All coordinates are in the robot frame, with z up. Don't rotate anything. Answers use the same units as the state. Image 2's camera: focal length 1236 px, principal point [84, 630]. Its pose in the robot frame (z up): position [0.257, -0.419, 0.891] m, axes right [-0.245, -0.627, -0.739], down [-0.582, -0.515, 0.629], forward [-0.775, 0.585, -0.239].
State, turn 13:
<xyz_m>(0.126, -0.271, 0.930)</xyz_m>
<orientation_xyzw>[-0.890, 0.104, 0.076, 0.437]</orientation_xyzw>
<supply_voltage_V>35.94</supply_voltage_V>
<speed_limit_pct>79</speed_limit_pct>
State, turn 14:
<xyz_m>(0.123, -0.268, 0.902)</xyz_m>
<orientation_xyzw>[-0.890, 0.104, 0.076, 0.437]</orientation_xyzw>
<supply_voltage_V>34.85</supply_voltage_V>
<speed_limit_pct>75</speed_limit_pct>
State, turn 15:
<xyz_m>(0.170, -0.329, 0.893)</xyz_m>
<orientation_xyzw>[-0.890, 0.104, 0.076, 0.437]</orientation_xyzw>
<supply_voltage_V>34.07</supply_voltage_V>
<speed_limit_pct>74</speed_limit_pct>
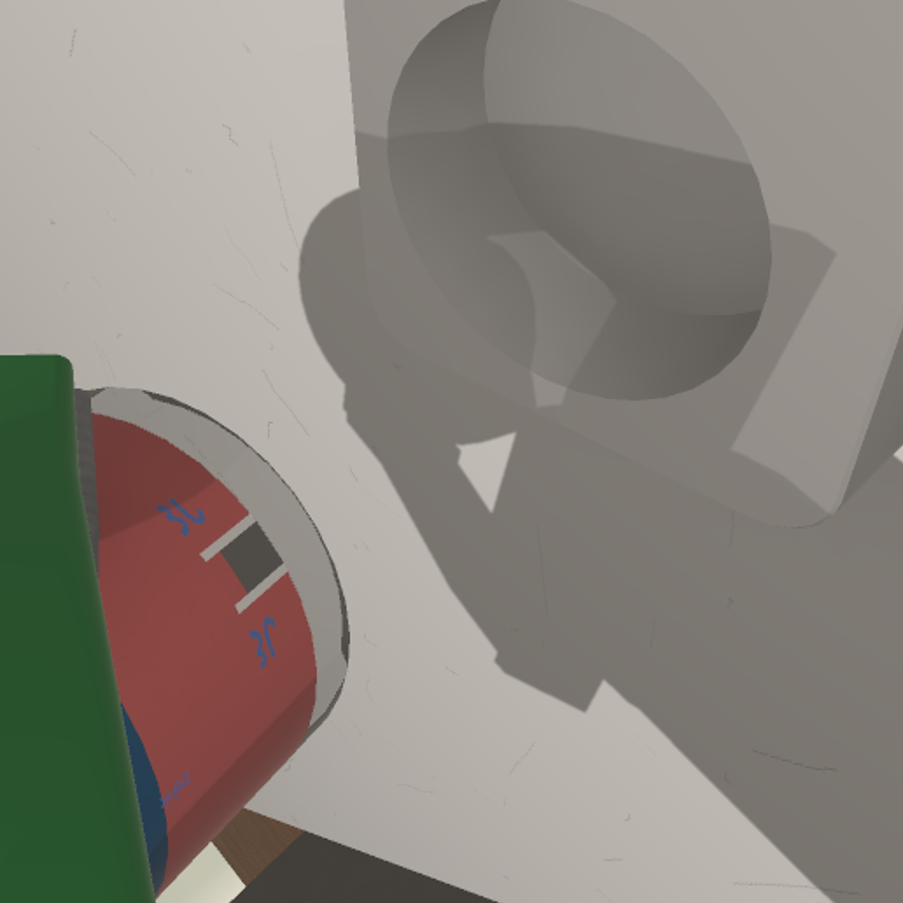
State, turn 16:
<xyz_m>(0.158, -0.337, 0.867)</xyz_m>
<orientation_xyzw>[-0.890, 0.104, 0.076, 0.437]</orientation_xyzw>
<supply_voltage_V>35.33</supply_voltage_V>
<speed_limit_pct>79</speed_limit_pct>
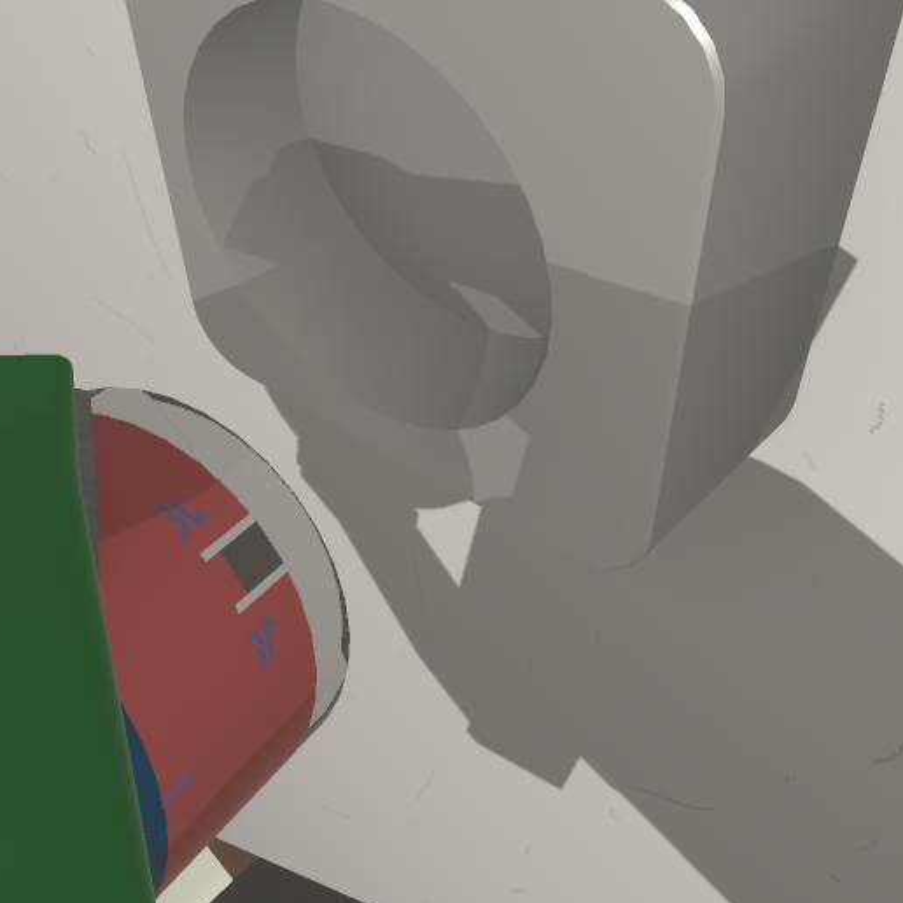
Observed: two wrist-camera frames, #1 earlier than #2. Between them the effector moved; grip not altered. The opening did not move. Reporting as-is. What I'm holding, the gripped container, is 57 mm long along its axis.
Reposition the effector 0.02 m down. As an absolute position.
(0.158, -0.337, 0.847)
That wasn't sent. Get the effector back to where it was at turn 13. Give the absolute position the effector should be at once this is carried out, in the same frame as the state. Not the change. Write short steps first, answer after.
Now at (0.158, -0.337, 0.867)
Move by (-0.032, 0.066, 0.063)
x: 0.158 - 0.032 = 0.126
y: -0.337 + 0.066 = -0.271
z: 0.867 + 0.063 = 0.930
Final answer: (0.126, -0.271, 0.930)
